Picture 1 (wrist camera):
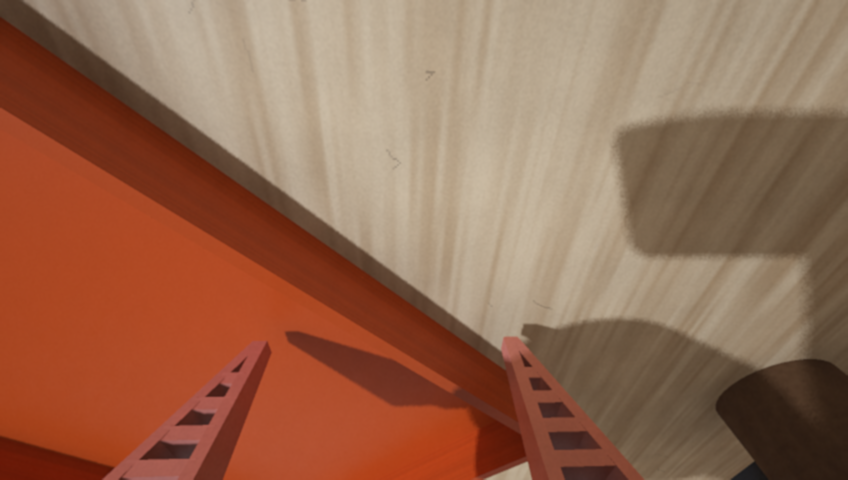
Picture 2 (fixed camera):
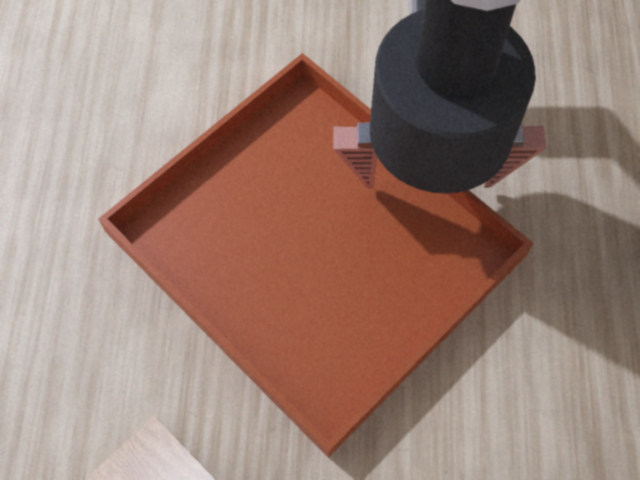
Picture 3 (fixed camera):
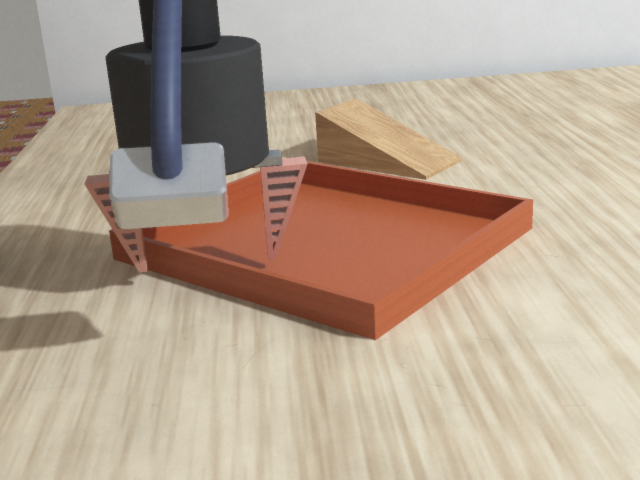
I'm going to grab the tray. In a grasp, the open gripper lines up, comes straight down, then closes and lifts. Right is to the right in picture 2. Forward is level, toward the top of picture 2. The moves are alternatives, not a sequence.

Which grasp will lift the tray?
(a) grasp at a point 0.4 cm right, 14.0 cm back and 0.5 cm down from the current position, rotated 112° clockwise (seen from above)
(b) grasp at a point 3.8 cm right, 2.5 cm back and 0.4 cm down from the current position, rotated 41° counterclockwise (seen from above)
(b)

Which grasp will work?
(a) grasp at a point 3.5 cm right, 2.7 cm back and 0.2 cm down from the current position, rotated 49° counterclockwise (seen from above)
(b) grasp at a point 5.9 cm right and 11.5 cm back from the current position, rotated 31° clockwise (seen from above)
(a)

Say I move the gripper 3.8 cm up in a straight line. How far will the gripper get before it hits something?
All the way

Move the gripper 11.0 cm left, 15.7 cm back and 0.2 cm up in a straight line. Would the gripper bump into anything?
Yes
